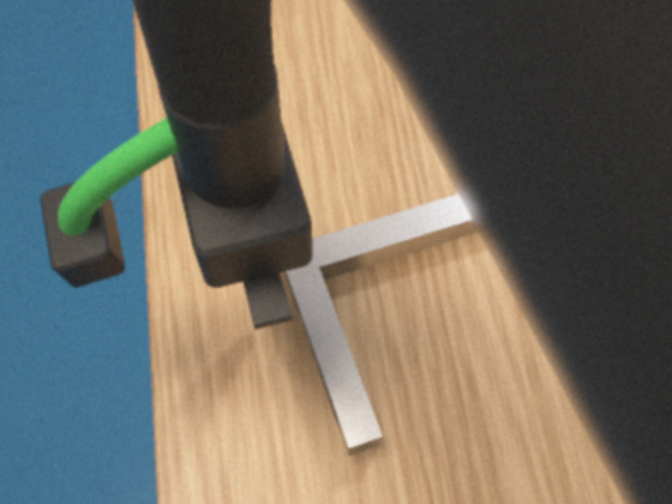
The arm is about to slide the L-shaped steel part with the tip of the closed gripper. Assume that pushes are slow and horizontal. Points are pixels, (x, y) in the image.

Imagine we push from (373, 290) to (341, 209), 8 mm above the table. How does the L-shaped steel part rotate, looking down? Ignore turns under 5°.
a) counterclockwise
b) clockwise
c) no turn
c
